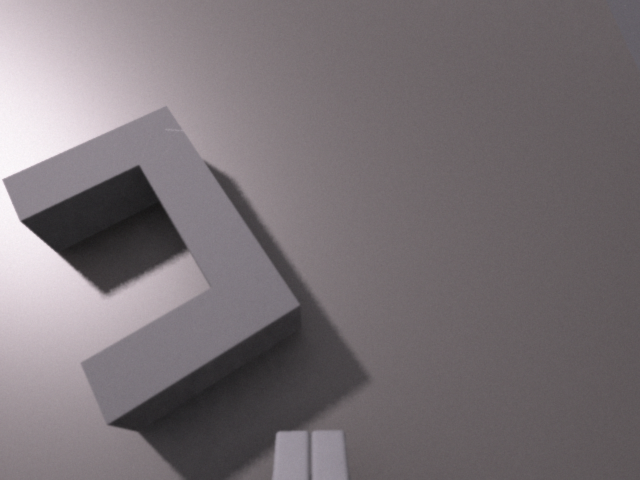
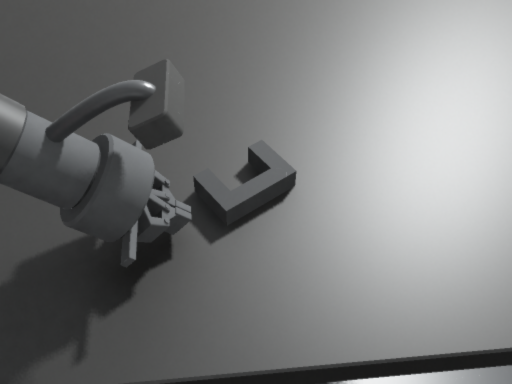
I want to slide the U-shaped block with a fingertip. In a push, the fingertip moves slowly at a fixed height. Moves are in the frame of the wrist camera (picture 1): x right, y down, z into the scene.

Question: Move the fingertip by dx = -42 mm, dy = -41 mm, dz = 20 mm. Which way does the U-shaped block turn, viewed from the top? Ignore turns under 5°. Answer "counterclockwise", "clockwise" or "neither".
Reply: clockwise

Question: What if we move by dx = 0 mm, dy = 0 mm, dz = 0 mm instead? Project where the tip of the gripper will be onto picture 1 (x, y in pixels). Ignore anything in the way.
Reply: (312, 472)

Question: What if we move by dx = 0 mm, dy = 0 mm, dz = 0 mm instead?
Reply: (312, 473)
